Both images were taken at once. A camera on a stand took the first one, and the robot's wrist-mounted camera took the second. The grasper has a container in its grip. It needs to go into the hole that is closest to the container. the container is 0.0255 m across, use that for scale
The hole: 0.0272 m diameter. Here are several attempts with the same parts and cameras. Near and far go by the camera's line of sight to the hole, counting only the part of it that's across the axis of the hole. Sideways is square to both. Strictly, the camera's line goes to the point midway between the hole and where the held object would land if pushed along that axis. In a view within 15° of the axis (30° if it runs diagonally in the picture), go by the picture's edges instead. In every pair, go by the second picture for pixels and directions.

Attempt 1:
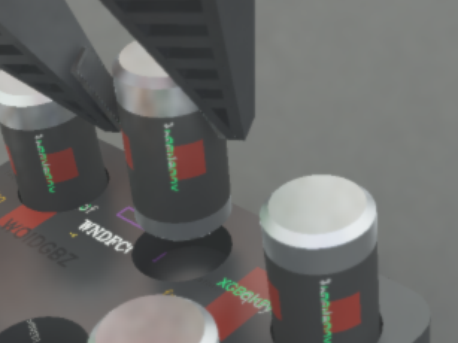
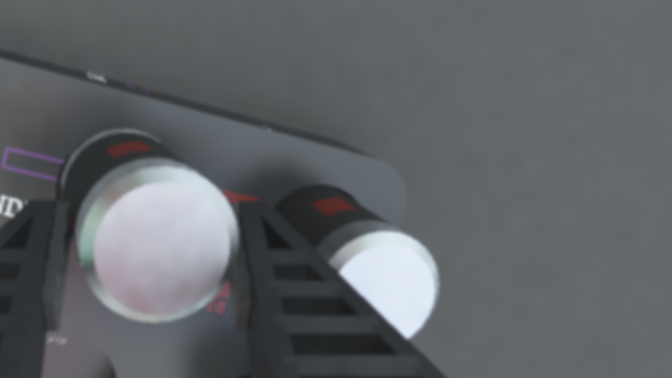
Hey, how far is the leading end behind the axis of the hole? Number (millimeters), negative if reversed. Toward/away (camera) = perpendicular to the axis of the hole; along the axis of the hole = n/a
-3.0
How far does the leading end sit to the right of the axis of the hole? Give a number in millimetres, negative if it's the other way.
1.4
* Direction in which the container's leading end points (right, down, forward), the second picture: [-0.18, -0.20, 0.96]

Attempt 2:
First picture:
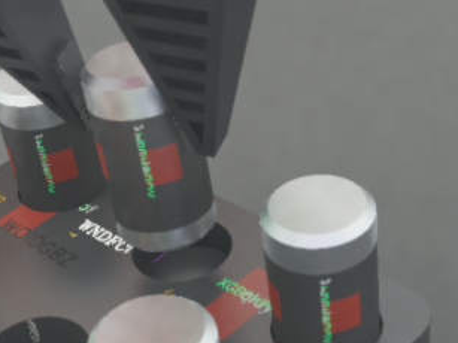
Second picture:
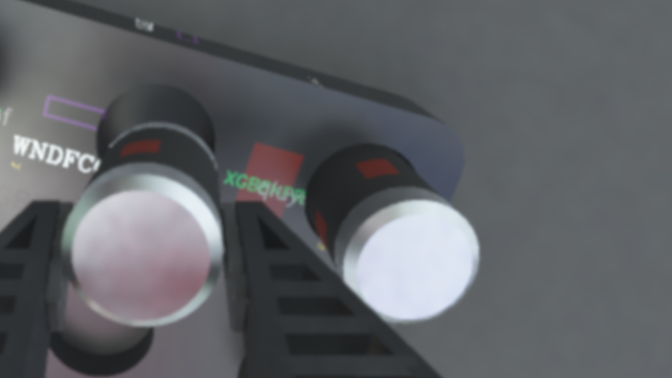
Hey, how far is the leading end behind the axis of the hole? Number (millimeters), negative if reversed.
5.0
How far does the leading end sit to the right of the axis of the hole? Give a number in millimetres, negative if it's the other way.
0.6
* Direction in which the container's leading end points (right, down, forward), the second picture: [0.07, -0.26, 0.96]

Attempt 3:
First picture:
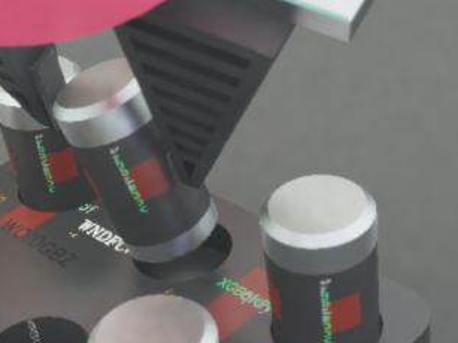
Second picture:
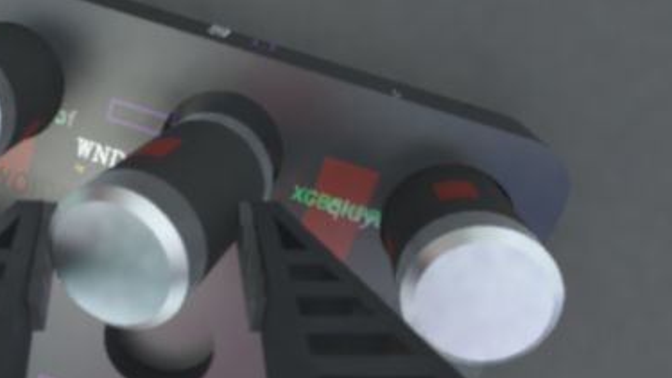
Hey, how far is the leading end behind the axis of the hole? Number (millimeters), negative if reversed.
1.9
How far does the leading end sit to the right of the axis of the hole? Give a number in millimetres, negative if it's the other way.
0.9
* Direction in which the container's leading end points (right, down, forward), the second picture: [0.43, -0.34, 0.84]

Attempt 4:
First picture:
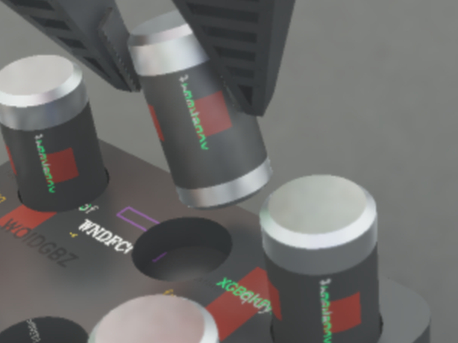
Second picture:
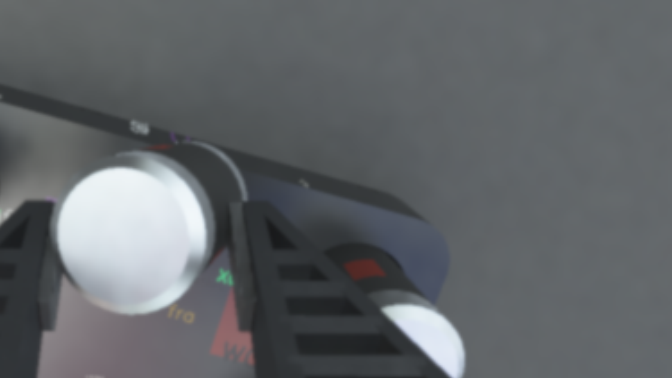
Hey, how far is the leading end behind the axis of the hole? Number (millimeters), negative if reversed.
-12.6
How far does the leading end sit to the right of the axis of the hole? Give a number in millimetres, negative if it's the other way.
9.6
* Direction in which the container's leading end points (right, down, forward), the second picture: [0.27, -0.10, 0.96]

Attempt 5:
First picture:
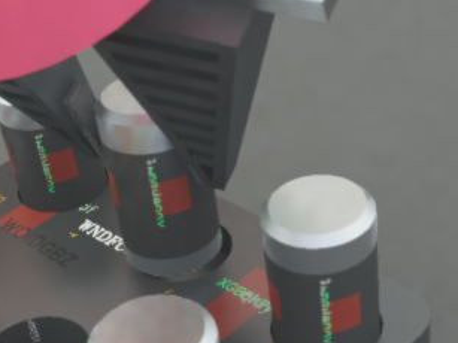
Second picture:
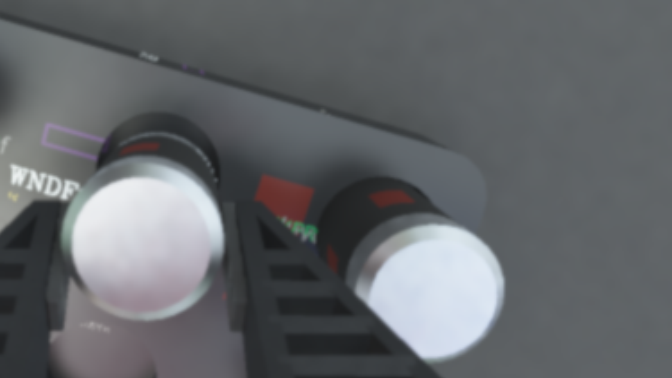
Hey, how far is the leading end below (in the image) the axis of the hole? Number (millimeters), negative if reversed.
3.3
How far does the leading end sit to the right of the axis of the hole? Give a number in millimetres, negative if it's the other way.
-0.1
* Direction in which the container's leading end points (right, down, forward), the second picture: [0.06, -0.17, 0.98]

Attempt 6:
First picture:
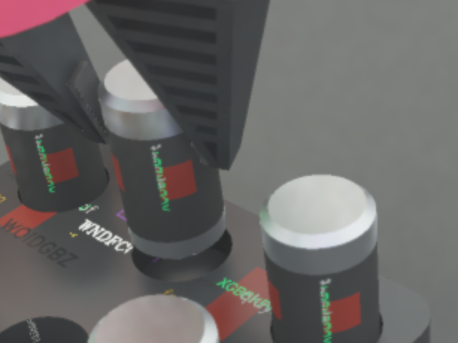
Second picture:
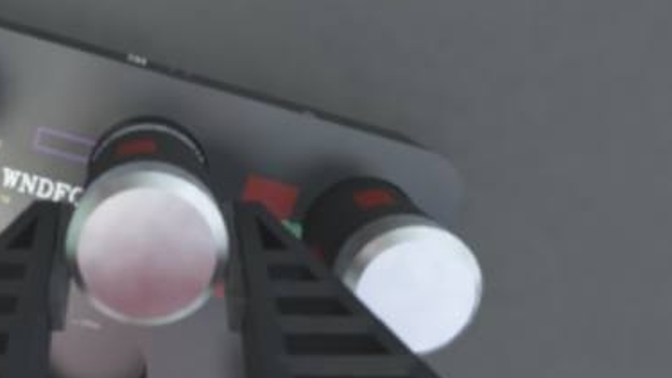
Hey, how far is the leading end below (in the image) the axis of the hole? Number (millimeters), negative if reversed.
0.0
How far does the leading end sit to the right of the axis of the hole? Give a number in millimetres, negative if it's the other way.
0.0
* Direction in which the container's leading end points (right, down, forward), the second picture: [0.00, -0.24, 0.97]
